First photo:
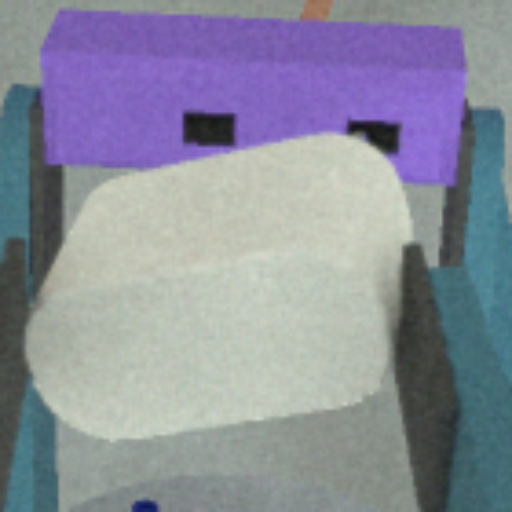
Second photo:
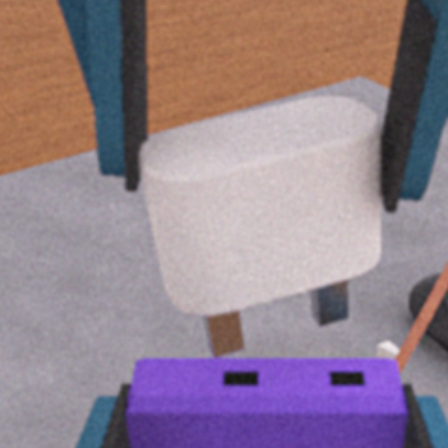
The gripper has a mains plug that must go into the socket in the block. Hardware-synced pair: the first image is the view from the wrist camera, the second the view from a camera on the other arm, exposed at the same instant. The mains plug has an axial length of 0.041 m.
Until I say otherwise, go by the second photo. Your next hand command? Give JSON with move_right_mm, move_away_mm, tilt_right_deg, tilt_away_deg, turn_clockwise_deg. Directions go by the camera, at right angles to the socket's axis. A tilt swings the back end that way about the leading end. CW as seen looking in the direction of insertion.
{"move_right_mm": 3.2, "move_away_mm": -0.4, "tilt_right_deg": 6, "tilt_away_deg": 1, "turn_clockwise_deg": 19}
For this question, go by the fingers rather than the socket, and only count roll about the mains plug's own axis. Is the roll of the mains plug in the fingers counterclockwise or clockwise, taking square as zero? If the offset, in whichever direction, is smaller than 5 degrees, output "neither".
Counterclockwise
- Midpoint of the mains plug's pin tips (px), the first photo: (262, 167)
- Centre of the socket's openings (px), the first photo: (290, 133)
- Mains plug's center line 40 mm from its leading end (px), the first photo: (203, 345)
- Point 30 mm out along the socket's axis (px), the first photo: (279, 248)
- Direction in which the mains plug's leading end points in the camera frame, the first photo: [0.19, -0.53, 0.82]
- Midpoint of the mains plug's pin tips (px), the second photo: (279, 334)
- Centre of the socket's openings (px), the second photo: (294, 378)
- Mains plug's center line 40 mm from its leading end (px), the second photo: (259, 140)
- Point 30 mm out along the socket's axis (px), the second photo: (298, 250)
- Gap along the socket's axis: 10.9 mm
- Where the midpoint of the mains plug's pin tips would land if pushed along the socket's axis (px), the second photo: (278, 376)
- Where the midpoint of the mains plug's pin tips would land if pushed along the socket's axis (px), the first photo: (267, 129)
